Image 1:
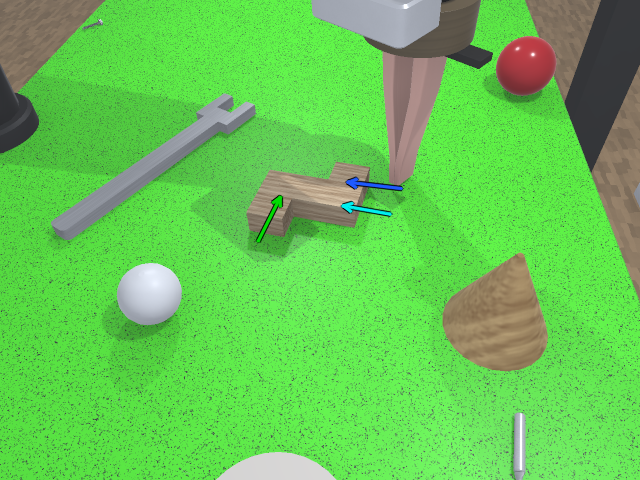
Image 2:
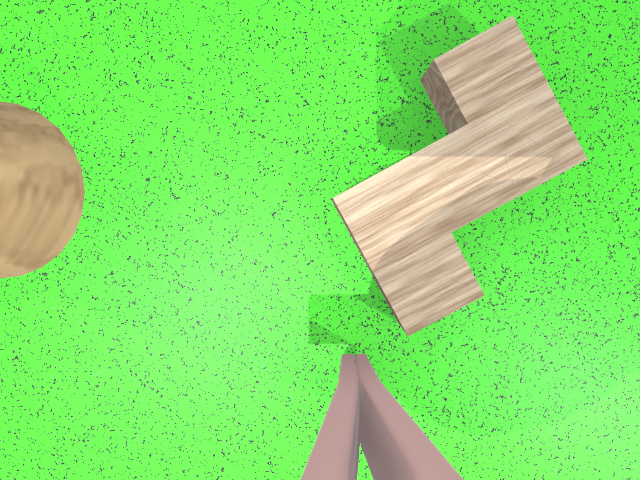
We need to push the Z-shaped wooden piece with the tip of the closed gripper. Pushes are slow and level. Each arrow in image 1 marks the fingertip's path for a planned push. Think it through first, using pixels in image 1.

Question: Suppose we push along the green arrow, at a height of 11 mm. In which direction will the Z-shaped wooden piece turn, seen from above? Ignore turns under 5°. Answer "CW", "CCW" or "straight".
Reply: Center of mass: (311, 197)
Path: (258, 241) to (280, 197)
Looking along the push, its line passes 24 mm left of the center of mass.
Pushing on the left turns it clockwise.
Answer: CW
